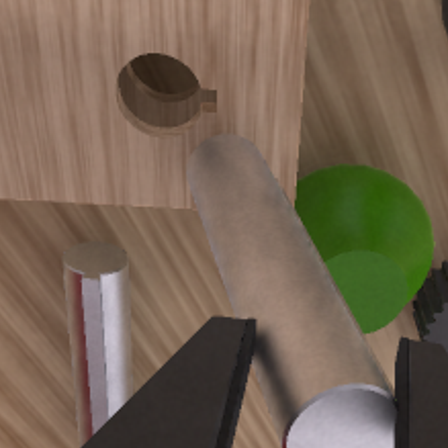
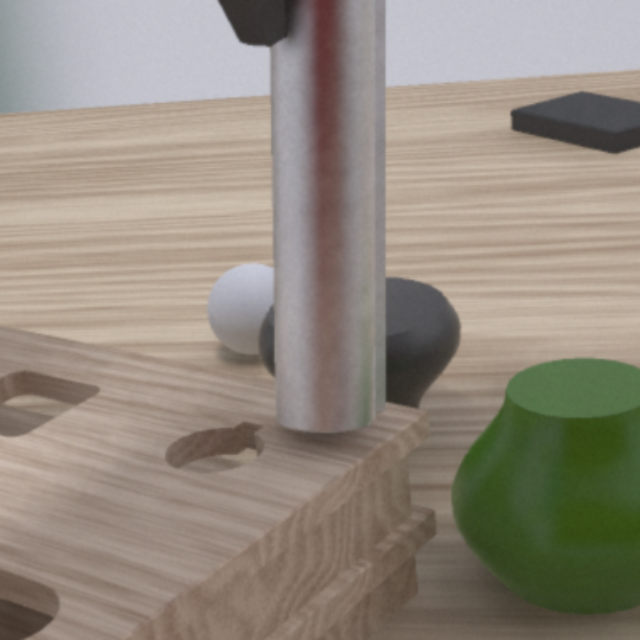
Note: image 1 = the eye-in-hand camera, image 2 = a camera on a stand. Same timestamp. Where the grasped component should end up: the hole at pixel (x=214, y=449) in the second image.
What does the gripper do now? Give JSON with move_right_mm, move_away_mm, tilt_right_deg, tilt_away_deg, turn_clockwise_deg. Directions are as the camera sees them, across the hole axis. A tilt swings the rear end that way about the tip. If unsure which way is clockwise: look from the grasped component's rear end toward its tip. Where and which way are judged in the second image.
{"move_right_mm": -16.8, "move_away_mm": -1.3, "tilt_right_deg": -5, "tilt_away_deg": -10, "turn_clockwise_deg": -19}
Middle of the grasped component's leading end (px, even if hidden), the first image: (226, 171)
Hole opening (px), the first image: (159, 97)
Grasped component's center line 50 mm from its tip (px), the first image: (292, 320)
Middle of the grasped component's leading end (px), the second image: (325, 420)
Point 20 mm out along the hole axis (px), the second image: (198, 324)
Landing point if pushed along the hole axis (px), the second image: (326, 433)
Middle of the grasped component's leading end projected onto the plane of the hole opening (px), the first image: (226, 166)
